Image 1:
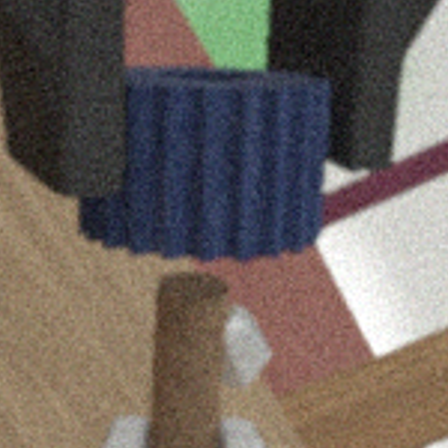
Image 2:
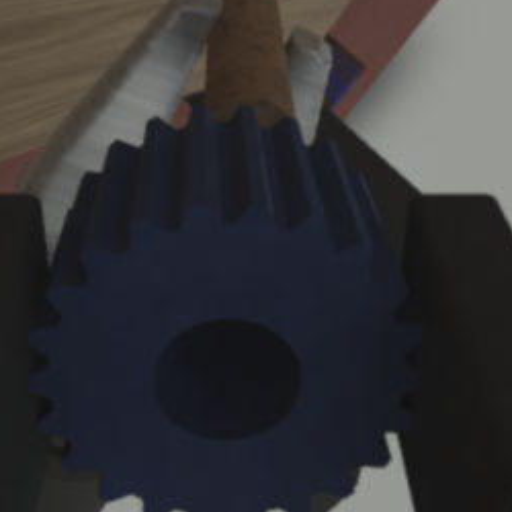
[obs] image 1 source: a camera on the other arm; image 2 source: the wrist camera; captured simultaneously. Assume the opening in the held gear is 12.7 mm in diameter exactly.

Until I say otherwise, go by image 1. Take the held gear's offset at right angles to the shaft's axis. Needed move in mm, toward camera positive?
-7.7 mm

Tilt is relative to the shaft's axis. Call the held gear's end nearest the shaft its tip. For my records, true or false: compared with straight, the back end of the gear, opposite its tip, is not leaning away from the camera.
False
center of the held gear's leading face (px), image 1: (199, 230)
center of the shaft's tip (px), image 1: (193, 285)
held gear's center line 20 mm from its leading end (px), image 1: (202, 89)
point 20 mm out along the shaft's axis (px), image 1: (200, 159)
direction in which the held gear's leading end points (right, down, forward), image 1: [0.01, 0.90, 0.43]
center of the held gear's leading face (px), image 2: (222, 251)
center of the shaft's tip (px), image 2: (250, 141)
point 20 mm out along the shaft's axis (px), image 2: (256, 243)
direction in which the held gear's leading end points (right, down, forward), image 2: [-0.02, -0.39, 0.92]
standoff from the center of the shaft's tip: 11.9 mm
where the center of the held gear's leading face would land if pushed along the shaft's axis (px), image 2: (222, 192)
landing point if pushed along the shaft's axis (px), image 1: (194, 306)
